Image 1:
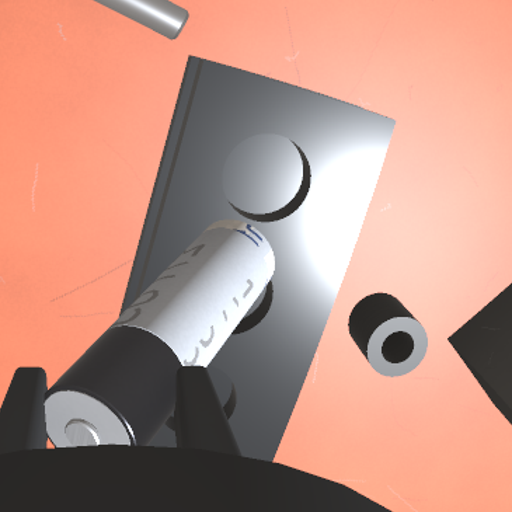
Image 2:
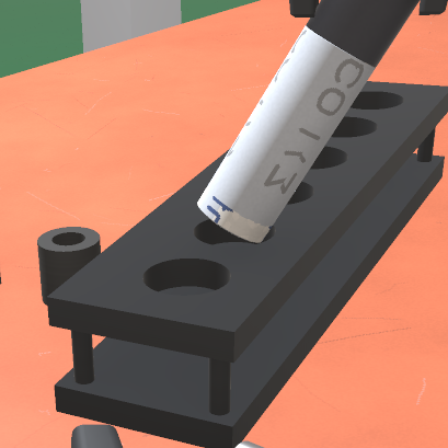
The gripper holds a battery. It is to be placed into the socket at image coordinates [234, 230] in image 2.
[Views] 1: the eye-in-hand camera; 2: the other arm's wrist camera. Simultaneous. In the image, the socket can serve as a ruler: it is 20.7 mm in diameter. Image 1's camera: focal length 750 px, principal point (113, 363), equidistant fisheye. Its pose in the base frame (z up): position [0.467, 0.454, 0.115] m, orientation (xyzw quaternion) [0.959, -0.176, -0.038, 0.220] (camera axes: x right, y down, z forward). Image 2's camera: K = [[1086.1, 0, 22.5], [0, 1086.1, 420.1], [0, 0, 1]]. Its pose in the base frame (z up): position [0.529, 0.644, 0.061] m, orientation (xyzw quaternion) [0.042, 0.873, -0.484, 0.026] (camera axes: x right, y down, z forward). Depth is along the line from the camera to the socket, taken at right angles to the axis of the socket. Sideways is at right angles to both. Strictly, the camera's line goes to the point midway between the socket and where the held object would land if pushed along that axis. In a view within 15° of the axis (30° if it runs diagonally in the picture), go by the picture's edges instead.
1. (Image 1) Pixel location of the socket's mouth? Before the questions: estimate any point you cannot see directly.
(230, 295)
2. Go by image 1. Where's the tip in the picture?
(236, 256)
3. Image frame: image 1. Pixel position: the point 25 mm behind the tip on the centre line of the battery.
(190, 310)
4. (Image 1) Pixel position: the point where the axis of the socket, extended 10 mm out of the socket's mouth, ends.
(237, 310)
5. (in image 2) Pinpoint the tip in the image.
(229, 222)
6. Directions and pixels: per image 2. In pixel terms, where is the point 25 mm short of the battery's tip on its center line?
(286, 131)
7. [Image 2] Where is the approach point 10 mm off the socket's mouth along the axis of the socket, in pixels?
(235, 193)
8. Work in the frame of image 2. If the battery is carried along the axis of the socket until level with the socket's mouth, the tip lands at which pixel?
(228, 249)
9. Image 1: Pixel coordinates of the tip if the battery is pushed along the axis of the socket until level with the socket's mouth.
(231, 247)
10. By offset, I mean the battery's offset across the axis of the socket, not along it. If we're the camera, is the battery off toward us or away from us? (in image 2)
toward us
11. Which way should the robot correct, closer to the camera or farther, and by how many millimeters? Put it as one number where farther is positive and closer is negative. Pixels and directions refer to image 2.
+12 mm
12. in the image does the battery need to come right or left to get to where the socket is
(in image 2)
right
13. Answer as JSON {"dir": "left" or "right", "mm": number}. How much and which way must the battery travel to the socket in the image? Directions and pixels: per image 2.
{"dir": "right", "mm": 1}
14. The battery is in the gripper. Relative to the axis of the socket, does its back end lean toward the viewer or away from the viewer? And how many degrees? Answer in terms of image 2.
away, 7.5°
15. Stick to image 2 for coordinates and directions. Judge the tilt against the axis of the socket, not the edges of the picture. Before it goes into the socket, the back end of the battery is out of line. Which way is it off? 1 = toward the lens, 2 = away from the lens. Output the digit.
2
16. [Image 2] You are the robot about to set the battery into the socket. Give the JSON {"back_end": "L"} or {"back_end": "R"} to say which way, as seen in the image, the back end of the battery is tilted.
{"back_end": "R"}
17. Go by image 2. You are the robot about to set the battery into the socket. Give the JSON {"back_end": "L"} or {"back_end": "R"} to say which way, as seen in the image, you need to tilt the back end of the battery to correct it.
{"back_end": "L"}
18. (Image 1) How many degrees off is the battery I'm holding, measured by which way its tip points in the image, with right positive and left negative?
31.7°
